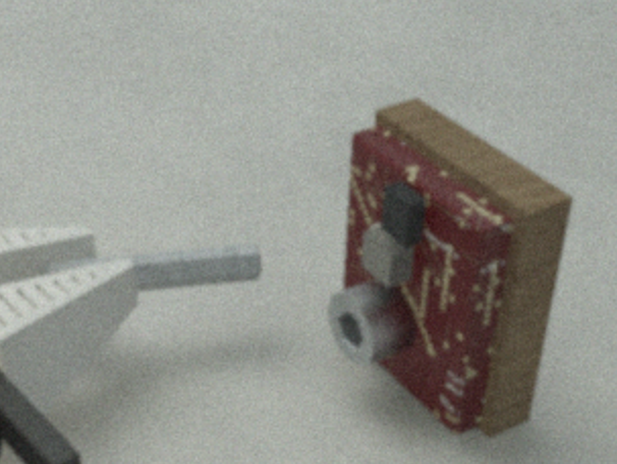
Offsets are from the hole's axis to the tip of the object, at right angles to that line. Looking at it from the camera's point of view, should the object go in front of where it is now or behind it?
front

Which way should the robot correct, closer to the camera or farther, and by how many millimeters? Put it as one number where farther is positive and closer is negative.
-25 mm

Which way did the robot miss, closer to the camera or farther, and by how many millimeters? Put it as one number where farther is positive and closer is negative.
+25 mm

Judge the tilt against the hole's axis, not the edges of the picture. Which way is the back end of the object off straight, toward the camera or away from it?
Away from the camera, by 15°.

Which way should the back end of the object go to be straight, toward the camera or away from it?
Toward the camera, by 15°.

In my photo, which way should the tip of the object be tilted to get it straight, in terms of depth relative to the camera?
Away from the camera

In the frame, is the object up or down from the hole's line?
It's up from the line in the frame.

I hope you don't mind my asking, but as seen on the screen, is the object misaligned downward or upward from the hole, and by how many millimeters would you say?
Upward, 22 mm

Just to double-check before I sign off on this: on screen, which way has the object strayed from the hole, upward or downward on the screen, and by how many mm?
Upward, 22 mm

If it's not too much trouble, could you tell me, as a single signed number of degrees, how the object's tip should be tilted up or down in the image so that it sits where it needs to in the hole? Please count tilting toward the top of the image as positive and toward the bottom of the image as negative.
+14°

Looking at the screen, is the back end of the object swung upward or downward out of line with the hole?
upward

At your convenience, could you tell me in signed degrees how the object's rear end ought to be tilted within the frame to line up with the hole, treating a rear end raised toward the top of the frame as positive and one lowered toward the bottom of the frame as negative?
-14°
